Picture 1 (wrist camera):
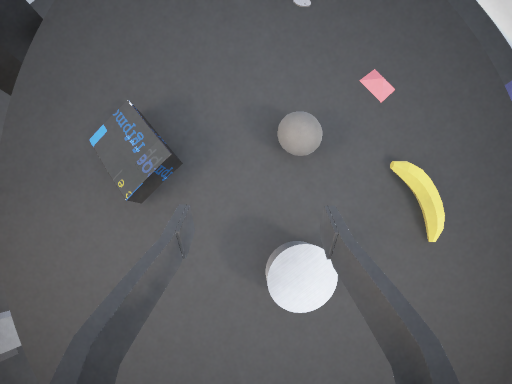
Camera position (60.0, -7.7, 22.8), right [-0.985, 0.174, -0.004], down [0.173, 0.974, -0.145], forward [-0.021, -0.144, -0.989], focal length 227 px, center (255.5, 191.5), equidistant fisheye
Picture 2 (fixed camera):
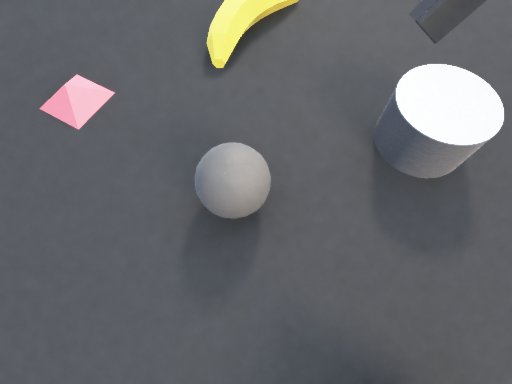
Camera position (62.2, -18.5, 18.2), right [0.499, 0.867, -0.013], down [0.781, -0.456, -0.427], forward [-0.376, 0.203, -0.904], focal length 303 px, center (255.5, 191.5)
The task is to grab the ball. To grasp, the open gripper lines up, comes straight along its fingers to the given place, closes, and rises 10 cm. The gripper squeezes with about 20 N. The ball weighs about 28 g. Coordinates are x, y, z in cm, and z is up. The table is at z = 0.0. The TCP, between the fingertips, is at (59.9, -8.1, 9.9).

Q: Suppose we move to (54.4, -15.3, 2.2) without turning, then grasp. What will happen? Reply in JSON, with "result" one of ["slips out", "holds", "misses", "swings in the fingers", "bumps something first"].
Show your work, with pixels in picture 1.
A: Open fingertips: (261, 136) and (335, 139)
Their height above the table: 2.2 cm
Way in: clear.
The fingers overlap it by 2.0 cm from their tips.
Width at the pads: 4.3 cm
Once gripped, the pads press on it about 15° from head-on.
Weight: about 28 g
Center of mass: (299, 133)
The pads can hold that.
Answer: {"result": "holds"}

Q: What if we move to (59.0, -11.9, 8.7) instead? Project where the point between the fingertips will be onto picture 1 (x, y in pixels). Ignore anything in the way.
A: (261, 158)

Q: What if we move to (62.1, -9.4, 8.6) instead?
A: (219, 204)

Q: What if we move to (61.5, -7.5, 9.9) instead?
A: (232, 234)

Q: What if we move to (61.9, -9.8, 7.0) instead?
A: (225, 201)

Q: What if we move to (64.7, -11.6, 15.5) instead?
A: (122, 144)

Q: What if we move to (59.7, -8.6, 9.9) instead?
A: (259, 209)

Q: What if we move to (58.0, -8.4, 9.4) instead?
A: (287, 207)
